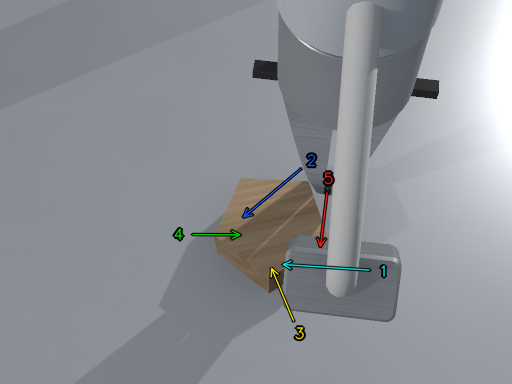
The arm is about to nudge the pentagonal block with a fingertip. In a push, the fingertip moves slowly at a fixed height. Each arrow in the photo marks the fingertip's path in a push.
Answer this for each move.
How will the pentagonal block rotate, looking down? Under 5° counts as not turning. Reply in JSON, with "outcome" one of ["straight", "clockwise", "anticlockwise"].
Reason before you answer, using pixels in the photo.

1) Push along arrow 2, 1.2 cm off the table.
Center of mass: (272, 230)
Path: (300, 168) to (243, 216)
Looking along the push, its line passes 2.1 cm right of the center of mass.
Pushing on the right turns it counterclockwise.
Answer: {"outcome": "anticlockwise"}
